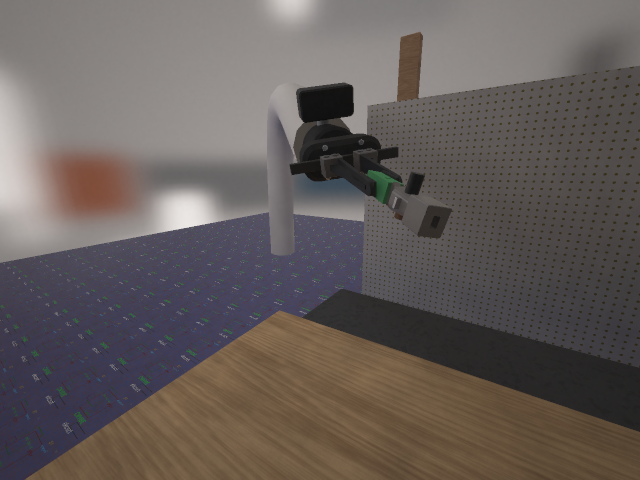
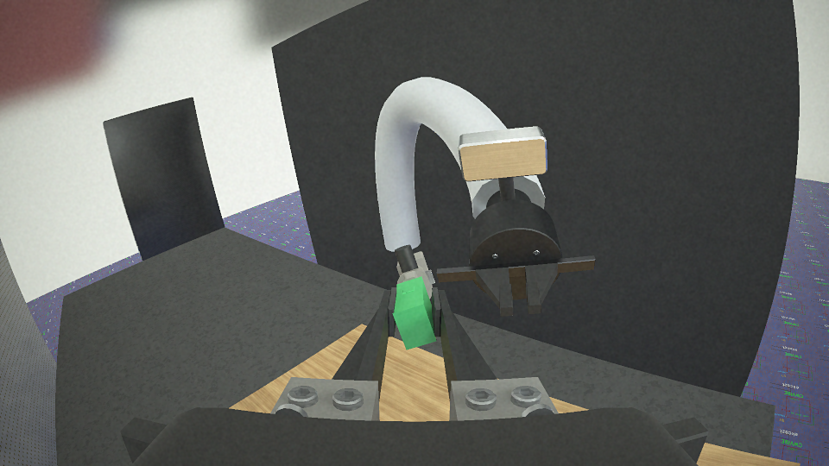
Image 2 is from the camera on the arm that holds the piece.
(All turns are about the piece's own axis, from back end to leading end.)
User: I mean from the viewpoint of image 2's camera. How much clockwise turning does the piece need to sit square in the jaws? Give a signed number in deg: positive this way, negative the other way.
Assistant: 18
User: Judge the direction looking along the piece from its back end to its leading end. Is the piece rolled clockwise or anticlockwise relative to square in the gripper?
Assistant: anticlockwise
